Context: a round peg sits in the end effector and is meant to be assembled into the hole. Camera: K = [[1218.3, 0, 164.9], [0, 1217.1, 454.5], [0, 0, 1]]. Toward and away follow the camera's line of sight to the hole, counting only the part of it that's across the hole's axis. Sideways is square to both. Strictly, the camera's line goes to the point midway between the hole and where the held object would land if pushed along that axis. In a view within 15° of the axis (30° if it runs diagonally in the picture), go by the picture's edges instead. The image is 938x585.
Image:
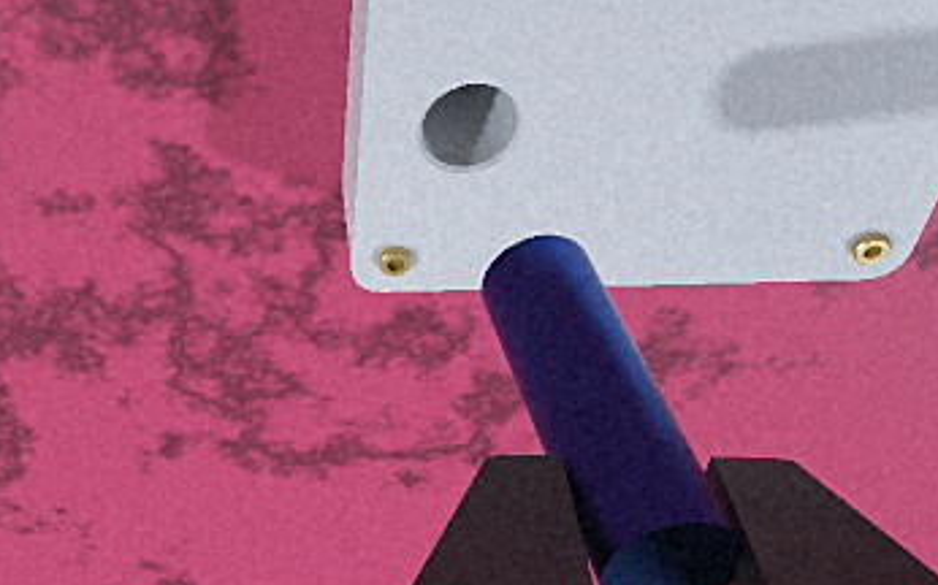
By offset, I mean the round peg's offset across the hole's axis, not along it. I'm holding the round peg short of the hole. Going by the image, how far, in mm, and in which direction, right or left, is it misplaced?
3 mm, right
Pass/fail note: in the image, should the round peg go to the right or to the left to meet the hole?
To the left
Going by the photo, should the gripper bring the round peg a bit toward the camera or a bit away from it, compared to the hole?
A bit away from the camera, 2 mm.
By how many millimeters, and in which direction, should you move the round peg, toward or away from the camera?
2 mm away from the camera
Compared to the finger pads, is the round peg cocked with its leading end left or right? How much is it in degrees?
left, 9°
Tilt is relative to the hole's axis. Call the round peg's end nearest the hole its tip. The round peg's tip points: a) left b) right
a
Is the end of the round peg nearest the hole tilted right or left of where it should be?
left
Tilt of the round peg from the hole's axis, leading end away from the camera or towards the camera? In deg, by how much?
away, 3°
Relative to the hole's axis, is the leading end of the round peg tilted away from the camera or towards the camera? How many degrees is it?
away, 3°
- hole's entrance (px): (470, 129)
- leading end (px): (535, 280)
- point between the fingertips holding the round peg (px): (630, 469)
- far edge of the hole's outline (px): (479, 166)
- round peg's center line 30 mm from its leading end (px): (637, 498)
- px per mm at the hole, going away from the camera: 7.2
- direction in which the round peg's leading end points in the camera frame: [-0.05, -0.68, 0.73]
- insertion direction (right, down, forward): [0.03, -0.75, 0.67]
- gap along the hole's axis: 30 mm
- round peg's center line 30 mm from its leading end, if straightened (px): (597, 519)
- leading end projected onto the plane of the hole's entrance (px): (491, 109)
